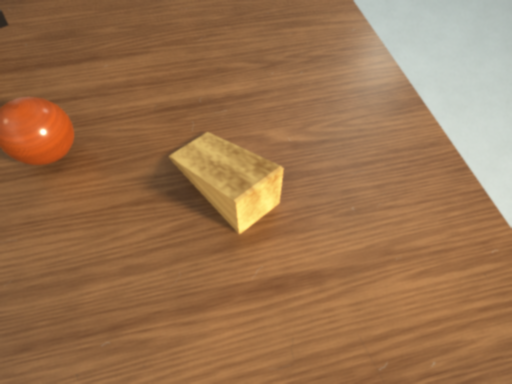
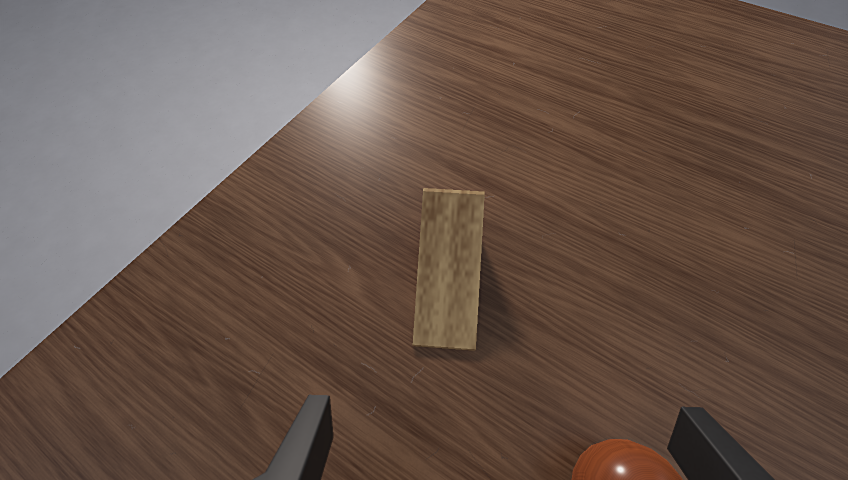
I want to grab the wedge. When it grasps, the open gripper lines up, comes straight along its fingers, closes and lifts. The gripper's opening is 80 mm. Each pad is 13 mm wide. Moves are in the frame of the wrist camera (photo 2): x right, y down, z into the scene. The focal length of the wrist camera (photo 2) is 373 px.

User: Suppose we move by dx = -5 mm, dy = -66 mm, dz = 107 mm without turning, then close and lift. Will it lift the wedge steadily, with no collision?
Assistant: Yes.

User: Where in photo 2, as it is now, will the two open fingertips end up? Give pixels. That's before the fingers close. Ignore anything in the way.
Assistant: (372, 193) and (525, 197)
